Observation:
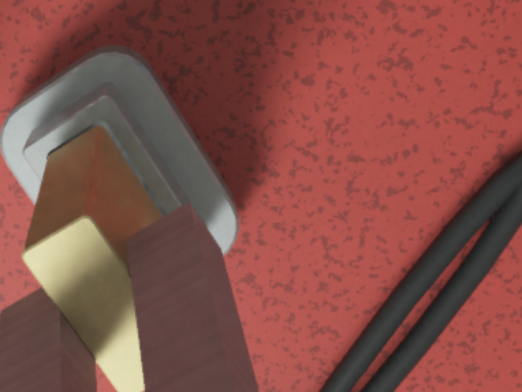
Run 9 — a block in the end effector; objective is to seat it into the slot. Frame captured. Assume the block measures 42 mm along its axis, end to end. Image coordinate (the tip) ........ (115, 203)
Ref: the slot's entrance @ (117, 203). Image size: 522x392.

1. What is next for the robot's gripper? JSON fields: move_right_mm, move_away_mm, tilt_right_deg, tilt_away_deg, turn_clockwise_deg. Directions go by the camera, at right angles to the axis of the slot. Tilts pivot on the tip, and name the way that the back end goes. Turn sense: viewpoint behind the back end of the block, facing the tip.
{"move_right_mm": 0.2, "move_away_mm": 0.2, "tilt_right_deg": -1, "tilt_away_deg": -5, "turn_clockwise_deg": 0}
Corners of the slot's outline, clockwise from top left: (42, 155), (102, 117), (190, 250), (130, 285)
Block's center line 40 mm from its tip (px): (107, 304)
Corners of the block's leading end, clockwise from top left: (44, 157), (101, 122), (185, 249), (129, 280)
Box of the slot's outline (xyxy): [42, 117, 190, 285]
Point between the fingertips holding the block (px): (108, 276)
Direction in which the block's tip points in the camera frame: [0.09, -0.42, 0.90]
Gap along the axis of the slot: 1.3 mm
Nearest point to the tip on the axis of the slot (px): (116, 205)
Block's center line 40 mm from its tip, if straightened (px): (107, 282)
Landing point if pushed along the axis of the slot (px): (116, 201)
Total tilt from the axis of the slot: 5°
